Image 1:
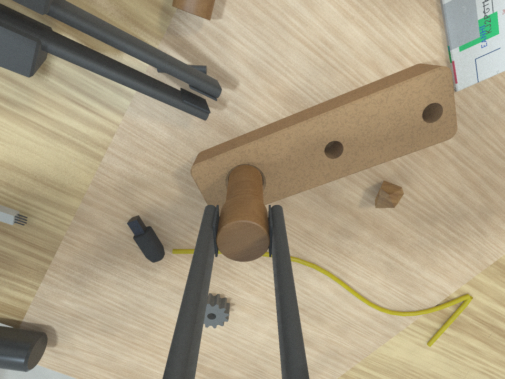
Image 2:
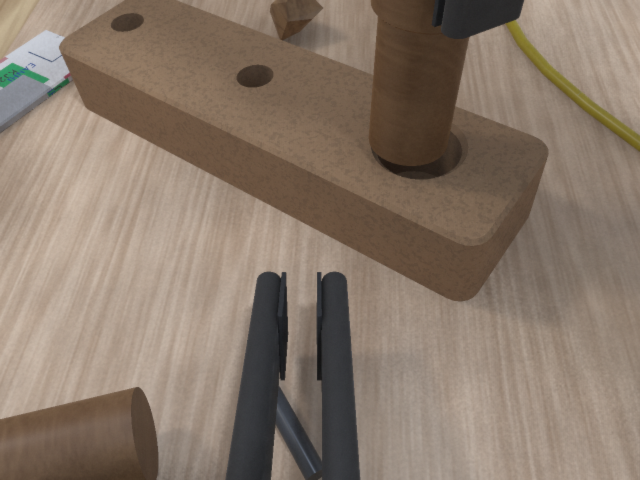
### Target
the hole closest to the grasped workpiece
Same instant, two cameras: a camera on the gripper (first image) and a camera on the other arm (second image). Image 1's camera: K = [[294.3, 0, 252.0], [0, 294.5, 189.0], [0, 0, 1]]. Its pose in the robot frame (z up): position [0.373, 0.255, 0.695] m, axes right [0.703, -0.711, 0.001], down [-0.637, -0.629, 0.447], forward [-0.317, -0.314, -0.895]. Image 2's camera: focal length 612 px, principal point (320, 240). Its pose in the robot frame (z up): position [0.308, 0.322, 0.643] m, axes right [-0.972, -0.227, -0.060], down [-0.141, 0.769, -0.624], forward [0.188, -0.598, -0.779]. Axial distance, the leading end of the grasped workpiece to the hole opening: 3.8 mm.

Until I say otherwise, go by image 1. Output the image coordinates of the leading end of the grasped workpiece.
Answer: (245, 180)
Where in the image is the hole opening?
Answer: (245, 183)
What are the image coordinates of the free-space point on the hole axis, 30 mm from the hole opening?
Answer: (244, 208)
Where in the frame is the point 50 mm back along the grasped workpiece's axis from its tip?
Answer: (243, 234)
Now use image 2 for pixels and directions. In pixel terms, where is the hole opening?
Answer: (419, 144)
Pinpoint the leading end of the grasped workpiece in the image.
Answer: (407, 139)
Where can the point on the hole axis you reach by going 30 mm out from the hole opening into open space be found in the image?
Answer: (428, 41)
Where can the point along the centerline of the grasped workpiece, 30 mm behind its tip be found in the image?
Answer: (423, 28)
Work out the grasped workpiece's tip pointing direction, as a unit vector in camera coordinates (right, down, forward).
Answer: [0.00, 0.65, 0.76]
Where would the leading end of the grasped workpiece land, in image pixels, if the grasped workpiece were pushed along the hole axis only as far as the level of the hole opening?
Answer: (407, 150)
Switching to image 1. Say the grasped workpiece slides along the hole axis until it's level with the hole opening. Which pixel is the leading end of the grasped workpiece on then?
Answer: (245, 177)
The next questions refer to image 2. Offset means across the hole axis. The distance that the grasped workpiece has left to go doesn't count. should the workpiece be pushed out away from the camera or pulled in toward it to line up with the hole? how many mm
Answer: pushed out away from the camera, 2.3 mm
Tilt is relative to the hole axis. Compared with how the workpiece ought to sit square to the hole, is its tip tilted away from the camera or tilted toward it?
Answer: Toward it
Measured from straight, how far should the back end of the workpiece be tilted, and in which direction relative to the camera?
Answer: 2.5°, toward the camera
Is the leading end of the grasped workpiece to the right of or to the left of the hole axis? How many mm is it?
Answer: Left, 2.9 mm
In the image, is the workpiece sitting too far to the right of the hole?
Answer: No
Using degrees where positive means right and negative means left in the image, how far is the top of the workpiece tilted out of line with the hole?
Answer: 3.1°
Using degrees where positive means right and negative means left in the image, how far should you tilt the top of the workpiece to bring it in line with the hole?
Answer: -3.1°
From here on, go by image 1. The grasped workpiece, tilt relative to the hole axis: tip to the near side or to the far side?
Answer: Near side
